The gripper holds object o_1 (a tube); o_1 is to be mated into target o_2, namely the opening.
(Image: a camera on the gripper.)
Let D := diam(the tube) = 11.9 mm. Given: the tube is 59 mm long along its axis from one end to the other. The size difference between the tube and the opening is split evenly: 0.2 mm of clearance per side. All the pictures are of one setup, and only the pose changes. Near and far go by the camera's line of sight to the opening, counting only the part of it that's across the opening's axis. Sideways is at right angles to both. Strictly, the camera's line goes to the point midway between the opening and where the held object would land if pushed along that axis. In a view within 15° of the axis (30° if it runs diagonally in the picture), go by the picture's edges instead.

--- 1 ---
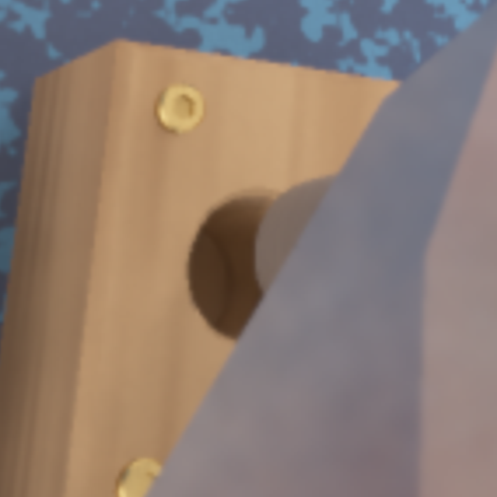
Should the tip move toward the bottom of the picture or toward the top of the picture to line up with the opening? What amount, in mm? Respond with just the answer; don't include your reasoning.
0.0 mm
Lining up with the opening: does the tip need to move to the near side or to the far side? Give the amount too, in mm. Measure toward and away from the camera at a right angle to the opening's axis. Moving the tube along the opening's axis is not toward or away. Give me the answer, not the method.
0.2 mm to the far side
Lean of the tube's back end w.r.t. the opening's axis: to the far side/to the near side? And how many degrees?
0°
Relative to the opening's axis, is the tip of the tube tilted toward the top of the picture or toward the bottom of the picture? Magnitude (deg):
0°
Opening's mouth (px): (258, 267)

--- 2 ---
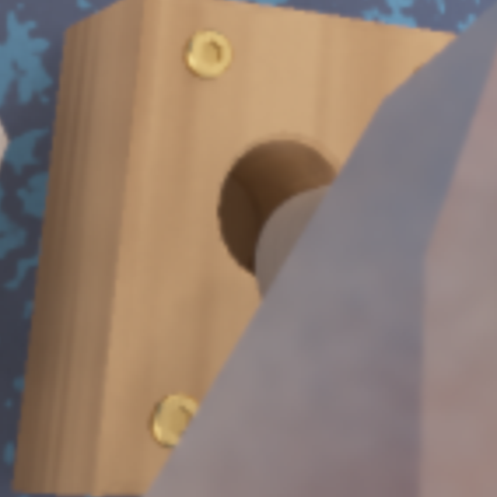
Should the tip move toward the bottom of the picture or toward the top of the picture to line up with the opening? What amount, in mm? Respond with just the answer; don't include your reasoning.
5.0 mm up
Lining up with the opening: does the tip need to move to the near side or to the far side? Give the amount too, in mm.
3.3 mm to the far side
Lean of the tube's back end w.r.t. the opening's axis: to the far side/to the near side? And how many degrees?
2° to the far side
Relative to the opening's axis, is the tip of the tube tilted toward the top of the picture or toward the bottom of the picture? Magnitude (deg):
2° down
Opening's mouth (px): (286, 209)

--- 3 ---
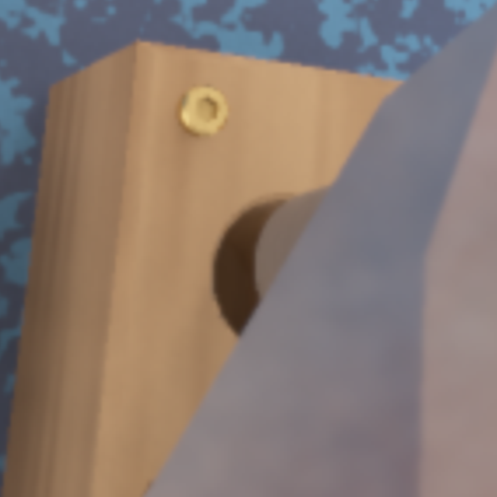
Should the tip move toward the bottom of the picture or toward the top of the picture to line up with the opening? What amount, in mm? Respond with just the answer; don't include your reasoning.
0.0 mm
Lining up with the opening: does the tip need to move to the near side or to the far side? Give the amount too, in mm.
0.0 mm
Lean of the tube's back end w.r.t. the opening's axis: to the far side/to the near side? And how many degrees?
0°
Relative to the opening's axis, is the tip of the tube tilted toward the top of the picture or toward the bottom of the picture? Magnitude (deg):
0°
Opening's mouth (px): (284, 274)

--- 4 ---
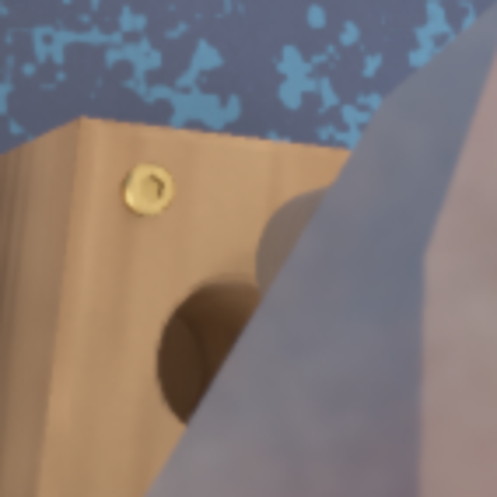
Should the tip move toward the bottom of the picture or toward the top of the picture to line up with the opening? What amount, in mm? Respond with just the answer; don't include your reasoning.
5.6 mm down
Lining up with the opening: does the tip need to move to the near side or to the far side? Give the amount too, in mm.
5.2 mm to the near side
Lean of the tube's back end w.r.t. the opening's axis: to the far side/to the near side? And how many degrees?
0°
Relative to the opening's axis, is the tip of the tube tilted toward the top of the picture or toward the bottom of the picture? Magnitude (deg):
0°
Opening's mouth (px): (232, 358)

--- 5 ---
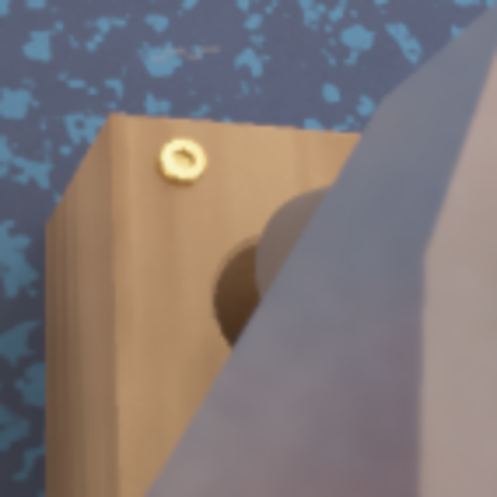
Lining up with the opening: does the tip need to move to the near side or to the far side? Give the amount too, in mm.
1.5 mm to the far side
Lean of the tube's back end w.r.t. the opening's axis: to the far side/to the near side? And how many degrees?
12° to the near side
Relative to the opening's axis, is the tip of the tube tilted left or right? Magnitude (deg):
18° left
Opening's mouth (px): (287, 304)
